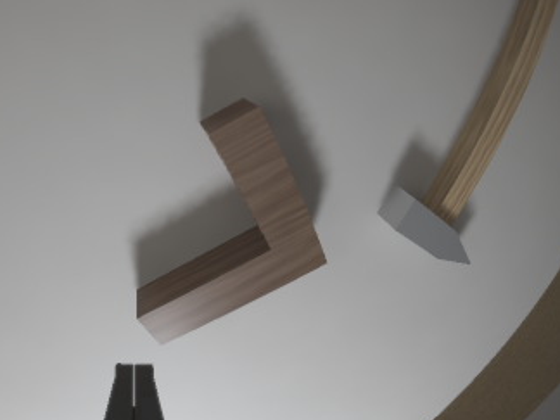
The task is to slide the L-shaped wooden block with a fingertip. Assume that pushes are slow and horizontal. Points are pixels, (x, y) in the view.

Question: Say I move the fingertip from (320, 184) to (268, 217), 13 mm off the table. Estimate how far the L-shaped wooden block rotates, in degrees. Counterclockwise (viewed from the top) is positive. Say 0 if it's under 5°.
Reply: 0
